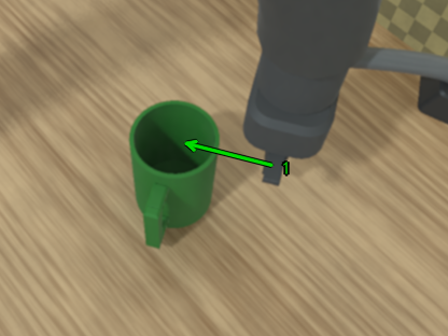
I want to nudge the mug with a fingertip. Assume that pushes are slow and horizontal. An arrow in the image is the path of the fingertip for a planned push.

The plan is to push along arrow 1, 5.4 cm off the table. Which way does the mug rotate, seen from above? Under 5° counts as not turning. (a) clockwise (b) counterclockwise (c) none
b

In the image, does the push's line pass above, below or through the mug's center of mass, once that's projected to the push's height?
Above it

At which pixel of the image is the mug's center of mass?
(171, 177)

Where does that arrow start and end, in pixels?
From (271, 165) to (186, 143)
